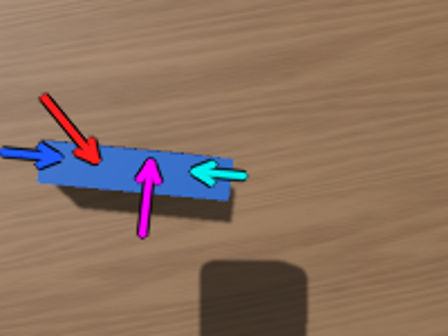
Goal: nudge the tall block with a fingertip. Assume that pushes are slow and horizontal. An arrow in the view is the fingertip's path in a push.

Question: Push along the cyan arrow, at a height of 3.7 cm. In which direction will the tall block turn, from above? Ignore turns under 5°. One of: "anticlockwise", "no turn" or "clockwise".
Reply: no turn
